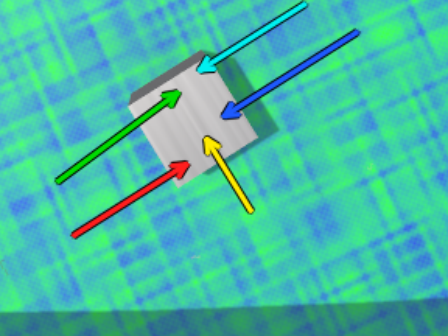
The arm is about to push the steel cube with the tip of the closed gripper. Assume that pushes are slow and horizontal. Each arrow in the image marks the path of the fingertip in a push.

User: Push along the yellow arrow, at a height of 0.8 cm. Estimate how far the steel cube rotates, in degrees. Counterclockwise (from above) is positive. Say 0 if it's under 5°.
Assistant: 0

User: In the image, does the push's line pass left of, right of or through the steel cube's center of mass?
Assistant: Through it

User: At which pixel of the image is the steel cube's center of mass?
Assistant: (190, 113)

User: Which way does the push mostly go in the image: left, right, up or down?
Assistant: up

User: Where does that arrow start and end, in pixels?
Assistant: From (250, 210) to (206, 139)
